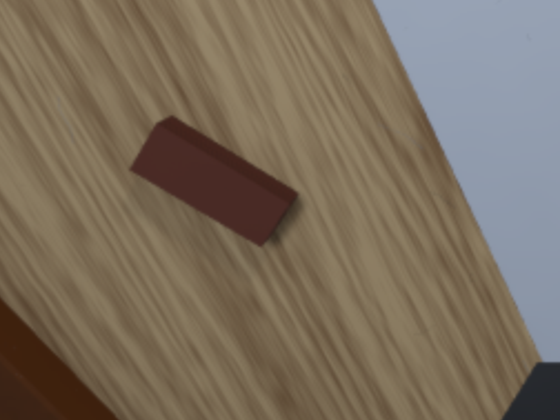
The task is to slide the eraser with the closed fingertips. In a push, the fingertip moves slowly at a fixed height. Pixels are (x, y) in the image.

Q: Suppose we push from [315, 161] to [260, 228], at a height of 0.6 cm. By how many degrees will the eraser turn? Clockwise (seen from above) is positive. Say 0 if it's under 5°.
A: 40
